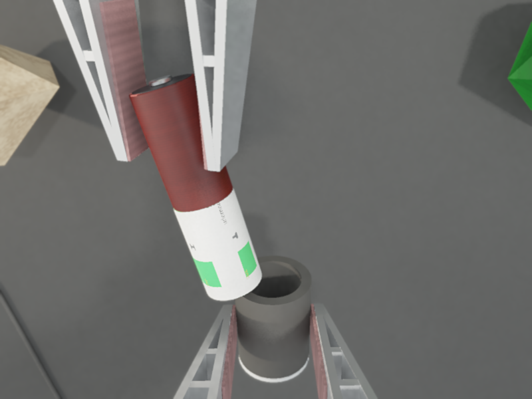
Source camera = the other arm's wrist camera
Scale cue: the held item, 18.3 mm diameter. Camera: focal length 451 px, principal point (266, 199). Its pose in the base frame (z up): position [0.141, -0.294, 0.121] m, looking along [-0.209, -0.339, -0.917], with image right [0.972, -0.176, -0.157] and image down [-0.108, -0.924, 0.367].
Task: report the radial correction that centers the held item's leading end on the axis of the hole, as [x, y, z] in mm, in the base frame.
[11.0, -0.9, -8.9]
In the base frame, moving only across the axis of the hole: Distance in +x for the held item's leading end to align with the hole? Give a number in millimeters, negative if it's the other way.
+11
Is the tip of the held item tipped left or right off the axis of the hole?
right
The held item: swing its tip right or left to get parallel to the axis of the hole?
left
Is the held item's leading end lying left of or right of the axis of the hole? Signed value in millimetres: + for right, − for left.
-13
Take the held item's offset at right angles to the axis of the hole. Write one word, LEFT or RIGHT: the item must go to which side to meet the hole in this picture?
RIGHT
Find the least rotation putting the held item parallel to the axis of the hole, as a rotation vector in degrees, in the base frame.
[2, 1, -15]
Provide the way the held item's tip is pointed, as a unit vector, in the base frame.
[0.08, -0.99, -0.08]
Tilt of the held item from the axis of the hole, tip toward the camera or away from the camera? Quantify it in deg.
toward, 5.3 degrees
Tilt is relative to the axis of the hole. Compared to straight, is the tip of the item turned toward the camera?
Yes
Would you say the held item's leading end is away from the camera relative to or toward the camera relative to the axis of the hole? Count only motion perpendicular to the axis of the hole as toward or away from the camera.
toward
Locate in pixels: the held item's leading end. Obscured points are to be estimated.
(234, 282)
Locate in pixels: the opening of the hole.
(272, 278)
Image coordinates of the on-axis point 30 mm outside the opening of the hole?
(271, 200)
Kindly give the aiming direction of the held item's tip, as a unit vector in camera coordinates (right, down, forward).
[0.27, 0.88, 0.39]
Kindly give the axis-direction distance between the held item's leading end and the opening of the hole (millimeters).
4 mm
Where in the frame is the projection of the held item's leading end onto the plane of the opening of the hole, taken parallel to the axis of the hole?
(235, 293)
